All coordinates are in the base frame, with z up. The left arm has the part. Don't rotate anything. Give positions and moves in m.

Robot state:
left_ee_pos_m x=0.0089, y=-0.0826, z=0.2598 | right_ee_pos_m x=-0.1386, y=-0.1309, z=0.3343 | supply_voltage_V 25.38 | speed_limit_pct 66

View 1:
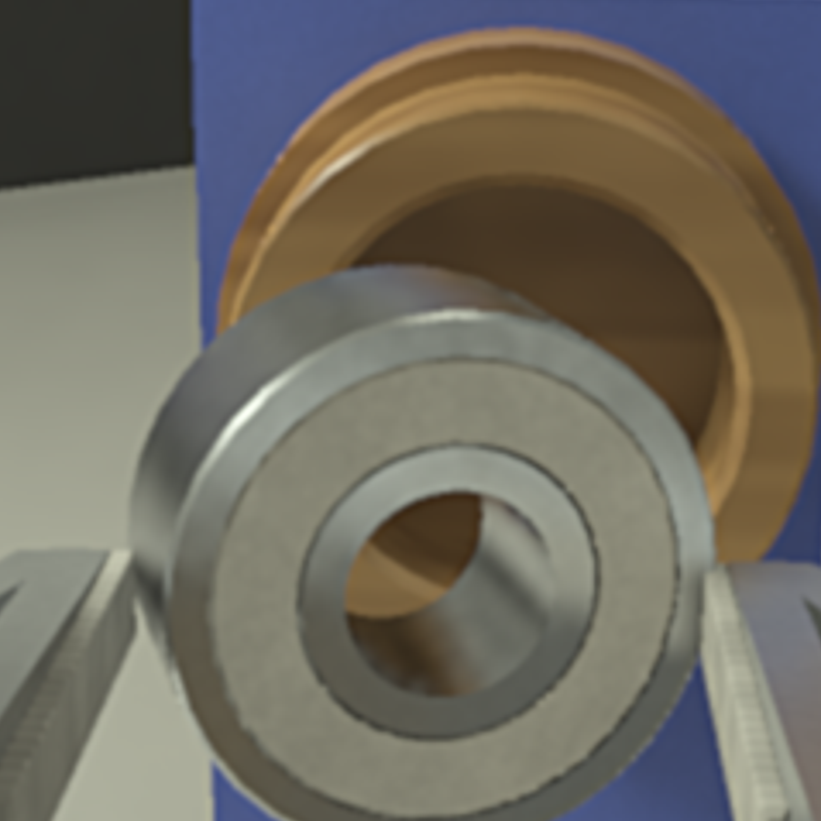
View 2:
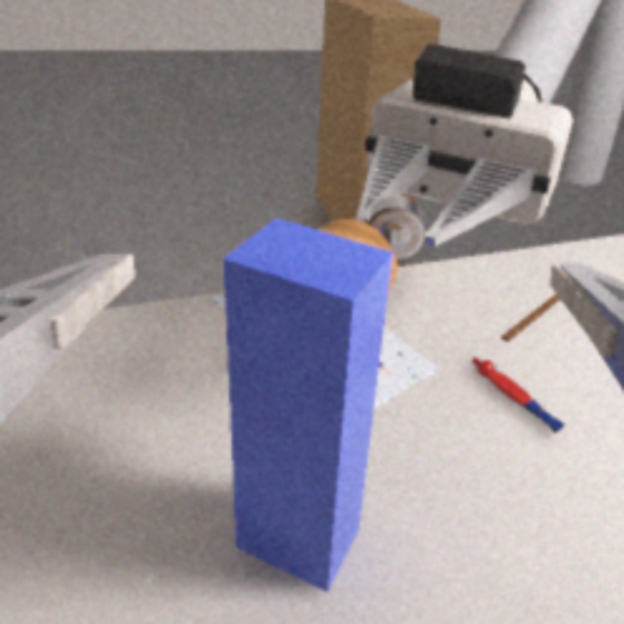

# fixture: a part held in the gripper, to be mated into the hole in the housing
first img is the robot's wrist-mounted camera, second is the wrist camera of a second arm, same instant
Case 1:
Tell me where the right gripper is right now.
x=-0.1386, y=-0.1309, z=0.3343

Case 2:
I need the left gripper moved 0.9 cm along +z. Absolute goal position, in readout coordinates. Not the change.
x=0.0089, y=-0.0826, z=0.2688
